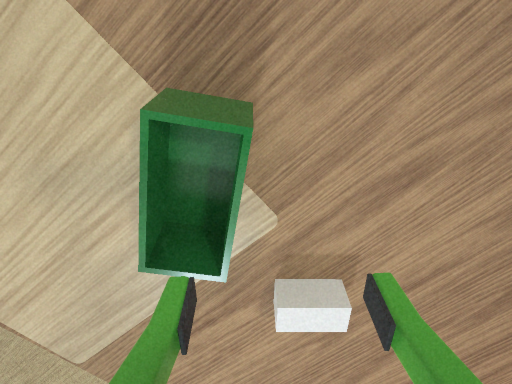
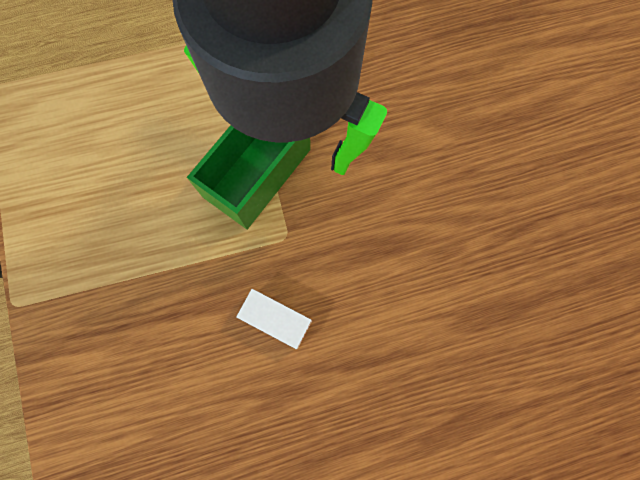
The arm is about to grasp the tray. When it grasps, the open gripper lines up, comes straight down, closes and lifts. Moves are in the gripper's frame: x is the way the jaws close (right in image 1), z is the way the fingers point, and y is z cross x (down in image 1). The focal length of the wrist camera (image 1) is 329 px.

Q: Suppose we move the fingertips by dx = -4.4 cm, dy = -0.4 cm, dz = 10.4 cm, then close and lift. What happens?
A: It's held firmly, and lifts cleanly.
